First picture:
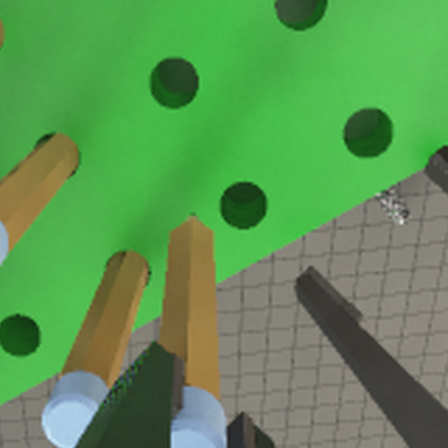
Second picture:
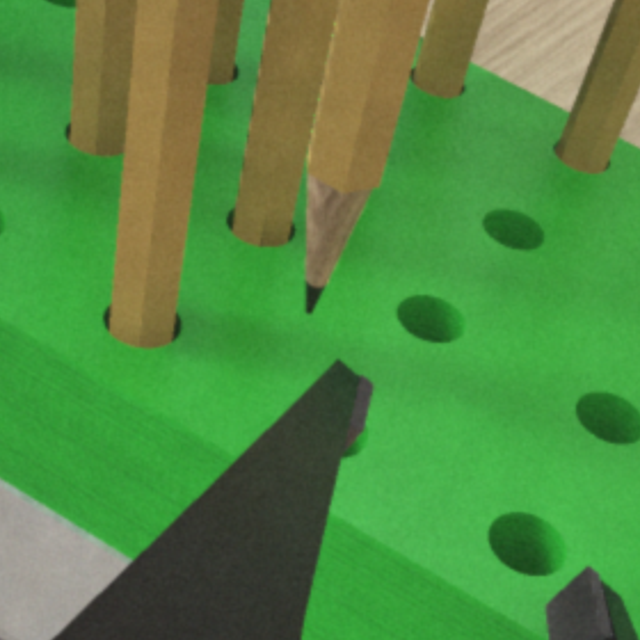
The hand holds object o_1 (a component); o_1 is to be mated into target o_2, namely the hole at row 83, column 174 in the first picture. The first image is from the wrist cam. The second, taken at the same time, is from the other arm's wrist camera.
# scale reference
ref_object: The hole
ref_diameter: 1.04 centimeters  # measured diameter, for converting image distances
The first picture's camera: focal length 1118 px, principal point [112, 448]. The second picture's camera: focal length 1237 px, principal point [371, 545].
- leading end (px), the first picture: [192, 215]
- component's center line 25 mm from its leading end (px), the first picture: [191, 247]
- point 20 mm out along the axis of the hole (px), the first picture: [168, 93]
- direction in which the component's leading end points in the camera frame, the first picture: [0.07, -0.43, 0.90]
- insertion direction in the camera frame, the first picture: [0.11, -0.40, 0.91]
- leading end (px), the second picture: [308, 312]
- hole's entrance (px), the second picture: [431, 318]
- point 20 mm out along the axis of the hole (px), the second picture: [470, 204]
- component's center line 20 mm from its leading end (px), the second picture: [339, 183]
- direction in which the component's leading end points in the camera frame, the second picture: [-0.22, 0.59, 0.78]
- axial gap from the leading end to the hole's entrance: 10.9 mm
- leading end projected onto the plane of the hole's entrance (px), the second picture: [293, 374]
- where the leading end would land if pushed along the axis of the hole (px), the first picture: [194, 204]
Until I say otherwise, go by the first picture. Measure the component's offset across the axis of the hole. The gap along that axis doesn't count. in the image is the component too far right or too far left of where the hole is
too far right
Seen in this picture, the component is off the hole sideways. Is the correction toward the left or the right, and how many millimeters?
Toward the left, 5.0 mm
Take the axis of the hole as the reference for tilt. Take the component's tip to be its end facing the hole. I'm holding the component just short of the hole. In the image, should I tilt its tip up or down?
Down
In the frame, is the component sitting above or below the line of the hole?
Below
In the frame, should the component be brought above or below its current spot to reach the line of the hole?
Above
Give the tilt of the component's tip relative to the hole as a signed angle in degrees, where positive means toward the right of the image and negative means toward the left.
-2°
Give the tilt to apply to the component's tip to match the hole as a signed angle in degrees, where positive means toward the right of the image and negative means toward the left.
+2°
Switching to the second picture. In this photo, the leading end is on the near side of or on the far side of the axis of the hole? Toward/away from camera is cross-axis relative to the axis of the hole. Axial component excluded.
near side
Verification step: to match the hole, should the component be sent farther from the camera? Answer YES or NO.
YES
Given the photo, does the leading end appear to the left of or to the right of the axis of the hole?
left
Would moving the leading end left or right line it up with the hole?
right
